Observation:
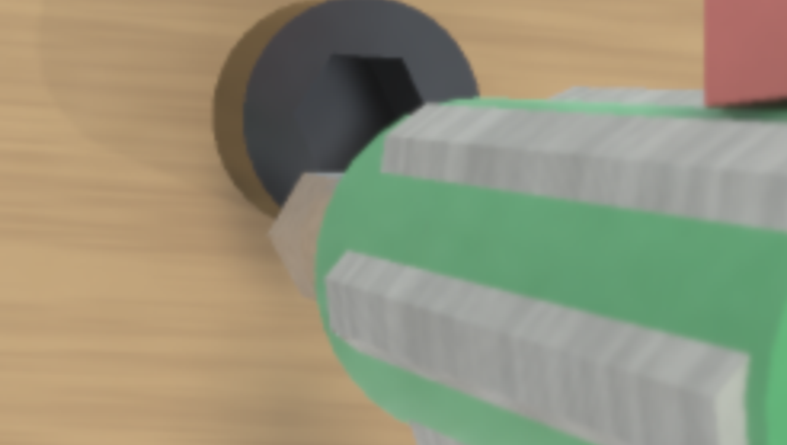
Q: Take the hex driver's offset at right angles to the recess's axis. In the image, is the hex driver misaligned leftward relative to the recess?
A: Yes
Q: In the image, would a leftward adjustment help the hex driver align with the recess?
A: No
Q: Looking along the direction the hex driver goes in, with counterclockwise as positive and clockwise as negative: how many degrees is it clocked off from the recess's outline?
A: 3°
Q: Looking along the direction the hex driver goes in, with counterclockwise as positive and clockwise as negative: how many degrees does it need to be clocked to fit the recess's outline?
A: -3°
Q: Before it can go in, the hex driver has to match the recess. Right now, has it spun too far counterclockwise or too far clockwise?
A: counterclockwise
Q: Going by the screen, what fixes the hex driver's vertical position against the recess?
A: Bring it higher
